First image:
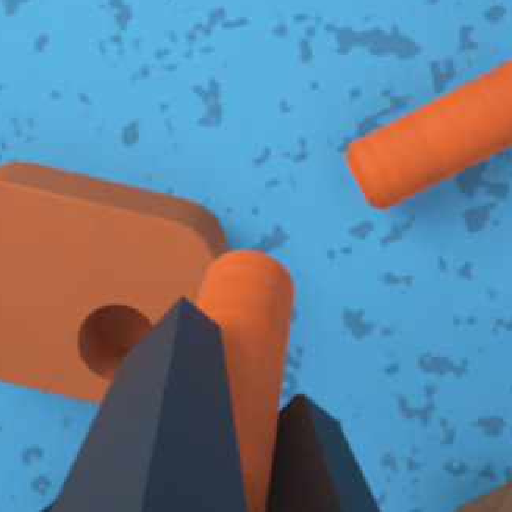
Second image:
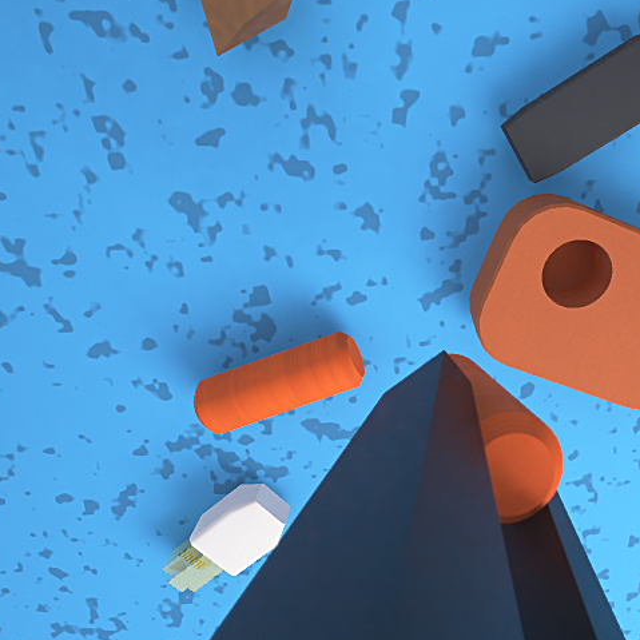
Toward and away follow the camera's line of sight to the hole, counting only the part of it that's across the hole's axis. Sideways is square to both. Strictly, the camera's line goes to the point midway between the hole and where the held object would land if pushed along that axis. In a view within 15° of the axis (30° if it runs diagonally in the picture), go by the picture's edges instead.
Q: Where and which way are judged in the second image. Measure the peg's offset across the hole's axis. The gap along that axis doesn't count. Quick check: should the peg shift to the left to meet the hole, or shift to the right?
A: It should shift to the right.
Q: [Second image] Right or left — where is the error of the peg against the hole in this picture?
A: Left
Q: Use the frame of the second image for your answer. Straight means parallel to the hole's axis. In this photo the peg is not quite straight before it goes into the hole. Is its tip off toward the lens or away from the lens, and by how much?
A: Away from the lens, 8°
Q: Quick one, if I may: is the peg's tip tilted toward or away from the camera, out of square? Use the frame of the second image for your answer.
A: Away
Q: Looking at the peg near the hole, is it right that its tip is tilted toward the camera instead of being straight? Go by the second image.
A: No
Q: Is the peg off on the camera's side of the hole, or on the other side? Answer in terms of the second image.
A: the other side
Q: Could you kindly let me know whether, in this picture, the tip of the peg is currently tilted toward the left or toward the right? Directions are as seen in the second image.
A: The tip is tilted toward the left.
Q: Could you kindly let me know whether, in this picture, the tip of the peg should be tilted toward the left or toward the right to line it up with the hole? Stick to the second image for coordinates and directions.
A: The tip should be tilted toward the right.
